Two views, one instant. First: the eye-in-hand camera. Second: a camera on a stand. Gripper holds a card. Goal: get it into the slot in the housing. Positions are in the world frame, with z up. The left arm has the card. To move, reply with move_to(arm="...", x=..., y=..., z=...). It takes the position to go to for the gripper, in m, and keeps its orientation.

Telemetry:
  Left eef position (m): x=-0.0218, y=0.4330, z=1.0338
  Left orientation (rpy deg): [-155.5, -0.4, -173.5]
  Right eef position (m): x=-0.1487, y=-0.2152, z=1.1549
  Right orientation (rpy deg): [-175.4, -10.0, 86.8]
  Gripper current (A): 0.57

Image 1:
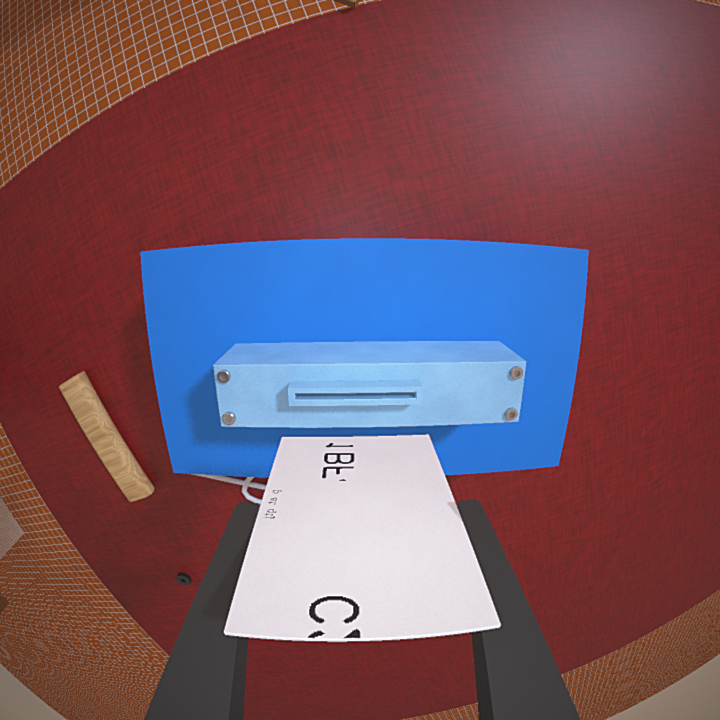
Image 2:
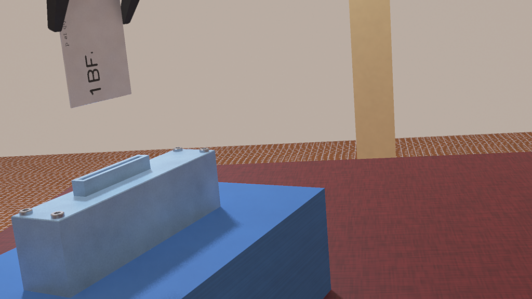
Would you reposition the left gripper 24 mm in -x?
move_to(arm="left", x=-0.0458, y=0.4330, z=1.0338)
